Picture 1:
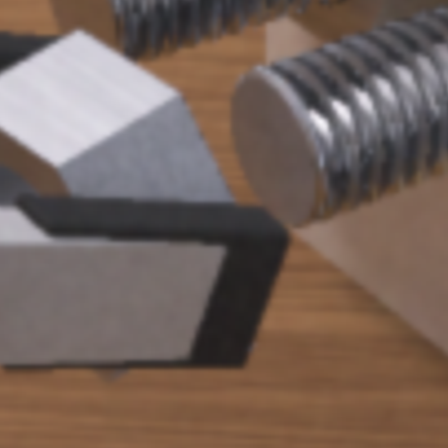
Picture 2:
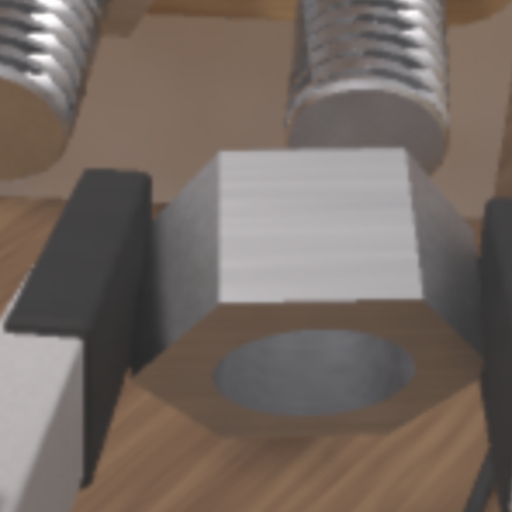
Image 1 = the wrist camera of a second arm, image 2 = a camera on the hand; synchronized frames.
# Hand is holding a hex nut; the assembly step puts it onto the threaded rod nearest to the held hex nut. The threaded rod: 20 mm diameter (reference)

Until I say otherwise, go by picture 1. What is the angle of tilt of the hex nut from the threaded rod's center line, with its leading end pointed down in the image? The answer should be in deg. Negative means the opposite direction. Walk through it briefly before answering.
Leading end at [153, 170]
10 mm back along its center line: [84, 213]
If it were straight, that would be at [77, 197]
The difference has a component of 17.0 px down in the image
At about 8.78 px/mm, that's 17.0 / 8.78 = 1.9 mm
Its rear end leans asin(1.9 / 10) = 11° that way, so its leading end points up in the image
Answer: -11

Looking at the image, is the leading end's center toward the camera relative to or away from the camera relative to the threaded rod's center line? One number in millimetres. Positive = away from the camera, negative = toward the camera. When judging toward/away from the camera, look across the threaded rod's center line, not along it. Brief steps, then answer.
Picture 1: leading end at [153, 170], threaded rod at [271, 150]
Picture 2: leading end at [306, 230], threaded rod at [366, 144]
Let g be the gap along the axis, d the offset away from picture 1's camera, and s the offset downward in picture 1
s ≈ -2.3 mm
In picture 1 it looks 13.5 mm out along the axis: 0.89 g + 0.45 d = 13.5
In picture 2 it looks -6.3 mm across the axis (right is positive): -0.83 d + 0.56 s = -6.3
Solving: g = 12.1 mm, d = 6.0 mm
Answer: 6.0

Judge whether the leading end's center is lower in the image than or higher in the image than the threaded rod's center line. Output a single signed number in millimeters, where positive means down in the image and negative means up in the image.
-2.3

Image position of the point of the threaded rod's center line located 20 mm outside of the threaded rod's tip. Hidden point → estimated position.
[120, 204]

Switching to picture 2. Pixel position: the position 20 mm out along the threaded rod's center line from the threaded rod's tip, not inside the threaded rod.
[362, 282]

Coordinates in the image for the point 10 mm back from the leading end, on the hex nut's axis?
[310, 312]

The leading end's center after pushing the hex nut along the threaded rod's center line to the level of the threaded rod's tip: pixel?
[312, 151]

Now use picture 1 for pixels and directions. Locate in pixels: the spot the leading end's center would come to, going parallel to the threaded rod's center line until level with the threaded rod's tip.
[242, 139]

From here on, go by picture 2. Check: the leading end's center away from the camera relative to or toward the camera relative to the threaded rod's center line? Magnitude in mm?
1.6 mm away

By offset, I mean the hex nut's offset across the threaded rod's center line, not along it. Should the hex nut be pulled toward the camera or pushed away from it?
pulled
